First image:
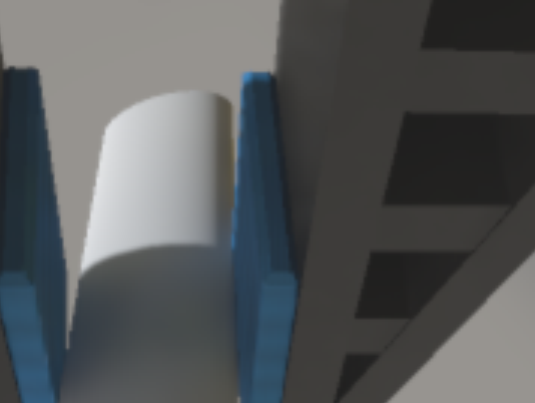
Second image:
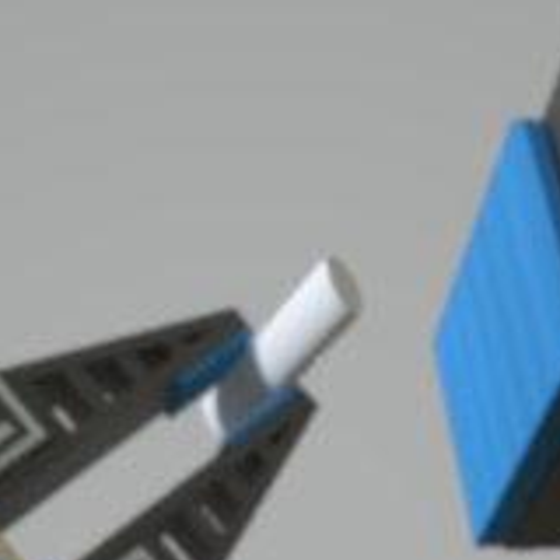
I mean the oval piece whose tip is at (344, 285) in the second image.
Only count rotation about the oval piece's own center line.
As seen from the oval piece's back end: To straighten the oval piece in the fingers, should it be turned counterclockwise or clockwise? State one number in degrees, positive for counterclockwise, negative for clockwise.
-18
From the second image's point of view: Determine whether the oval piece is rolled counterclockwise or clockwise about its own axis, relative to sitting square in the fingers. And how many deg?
clockwise, 18 deg
